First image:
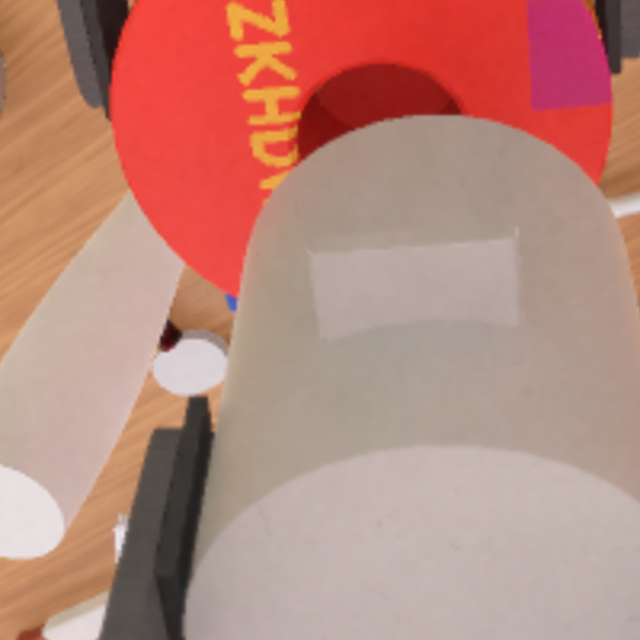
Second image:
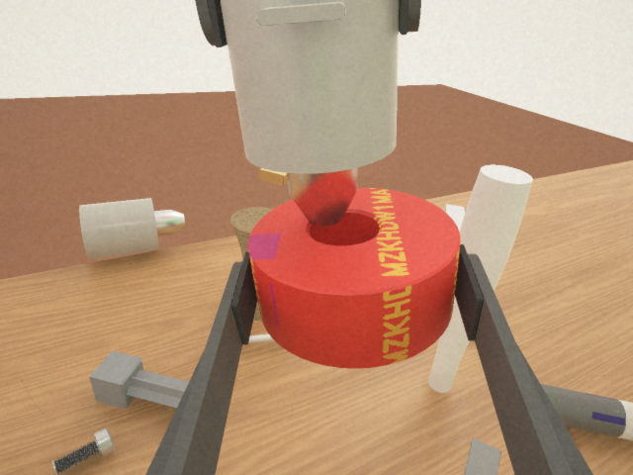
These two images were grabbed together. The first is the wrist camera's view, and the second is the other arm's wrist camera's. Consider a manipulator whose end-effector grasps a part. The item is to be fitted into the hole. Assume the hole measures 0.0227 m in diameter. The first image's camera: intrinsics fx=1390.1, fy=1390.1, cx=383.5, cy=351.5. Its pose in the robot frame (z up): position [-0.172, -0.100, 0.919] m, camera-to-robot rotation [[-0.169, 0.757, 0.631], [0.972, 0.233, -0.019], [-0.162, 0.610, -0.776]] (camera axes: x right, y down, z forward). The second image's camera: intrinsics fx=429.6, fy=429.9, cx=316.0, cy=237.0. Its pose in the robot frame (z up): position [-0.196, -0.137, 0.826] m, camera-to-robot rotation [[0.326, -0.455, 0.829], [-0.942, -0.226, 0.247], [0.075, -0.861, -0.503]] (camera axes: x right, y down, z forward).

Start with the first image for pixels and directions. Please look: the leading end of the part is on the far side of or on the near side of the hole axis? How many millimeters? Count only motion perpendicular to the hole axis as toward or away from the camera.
Far side, 5.3 mm
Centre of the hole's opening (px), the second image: (344, 225)
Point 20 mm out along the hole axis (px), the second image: (341, 167)
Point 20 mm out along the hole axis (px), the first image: (378, 226)
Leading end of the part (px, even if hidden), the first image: (432, 181)
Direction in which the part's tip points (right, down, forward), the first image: [0.01, -0.60, 0.80]
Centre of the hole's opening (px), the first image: (381, 146)
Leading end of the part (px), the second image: (325, 217)
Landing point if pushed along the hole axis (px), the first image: (432, 180)
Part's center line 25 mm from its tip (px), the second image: (320, 145)
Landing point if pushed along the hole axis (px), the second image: (325, 218)

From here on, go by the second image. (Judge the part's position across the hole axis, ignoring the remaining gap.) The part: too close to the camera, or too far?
Too far

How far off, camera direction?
6.2 mm too far from the camera.
